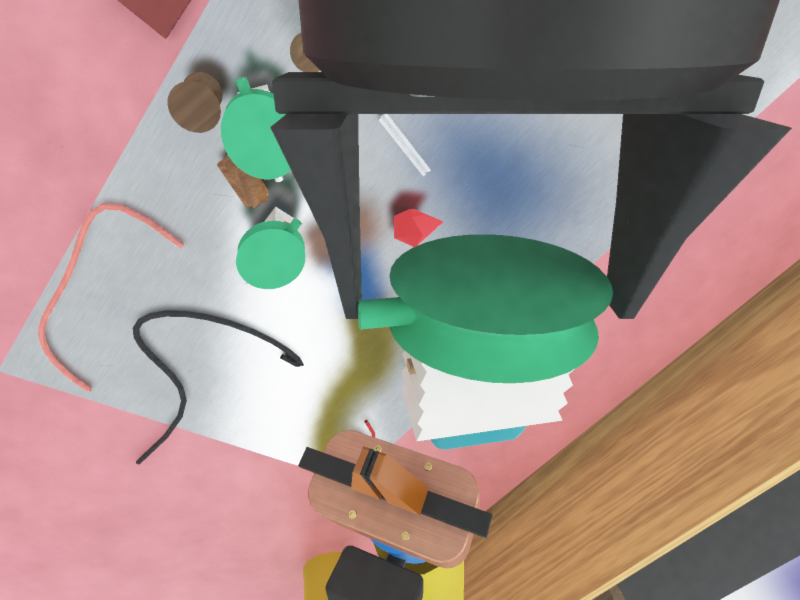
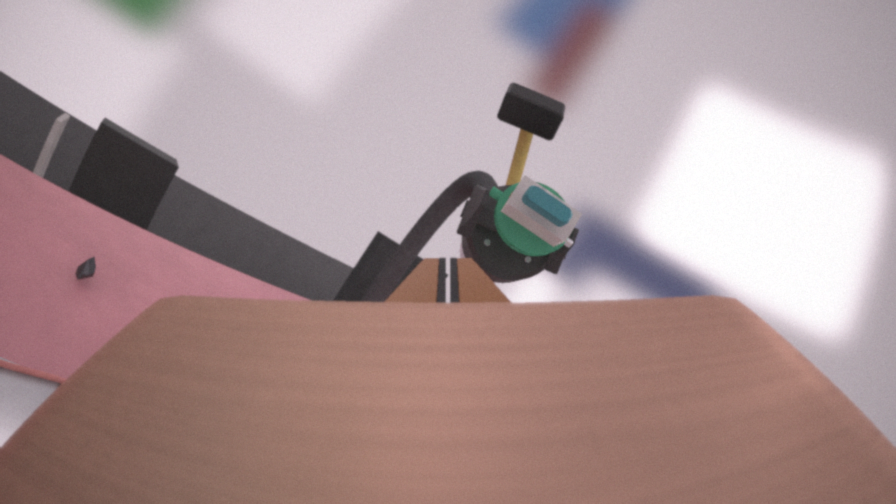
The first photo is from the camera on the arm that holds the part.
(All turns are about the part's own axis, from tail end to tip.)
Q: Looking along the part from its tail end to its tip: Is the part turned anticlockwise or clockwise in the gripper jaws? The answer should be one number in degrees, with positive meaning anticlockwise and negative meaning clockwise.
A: 12
